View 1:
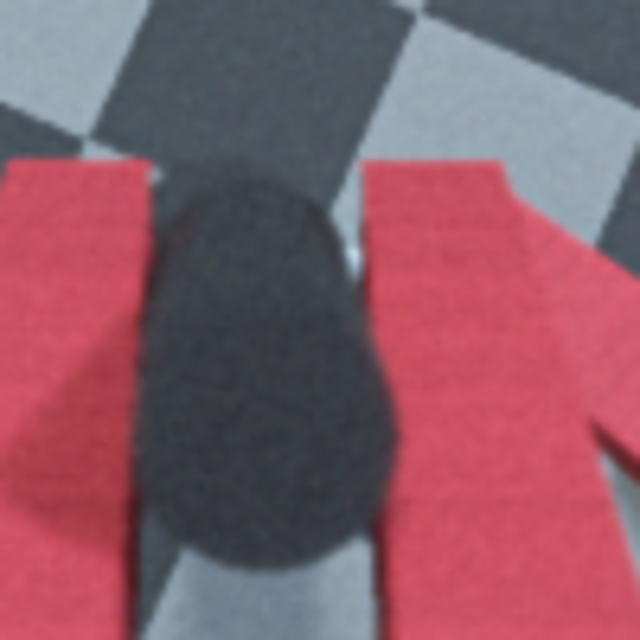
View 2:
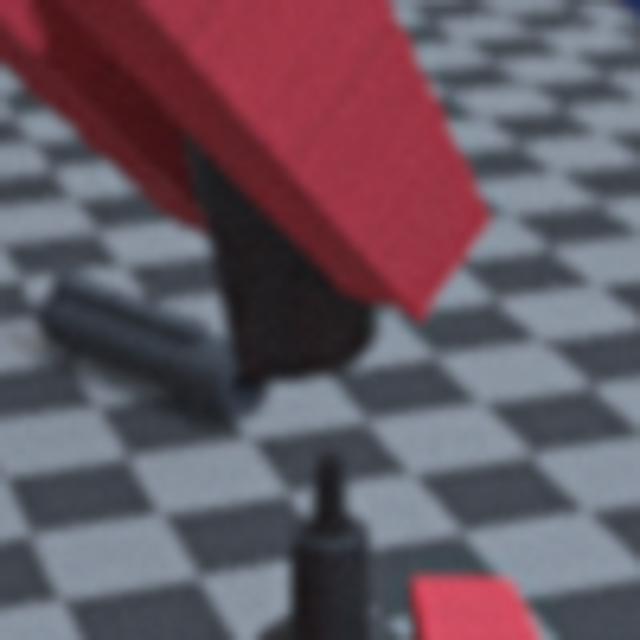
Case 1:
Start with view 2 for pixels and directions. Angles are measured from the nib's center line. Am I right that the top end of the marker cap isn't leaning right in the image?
Yes

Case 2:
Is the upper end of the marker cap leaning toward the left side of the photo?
Yes

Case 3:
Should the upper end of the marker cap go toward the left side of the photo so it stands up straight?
No

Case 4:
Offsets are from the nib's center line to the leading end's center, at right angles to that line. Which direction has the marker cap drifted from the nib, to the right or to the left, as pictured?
It has drifted to the left.

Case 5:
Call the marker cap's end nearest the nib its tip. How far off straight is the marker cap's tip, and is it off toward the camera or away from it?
9°, away from the camera

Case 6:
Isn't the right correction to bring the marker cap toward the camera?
No
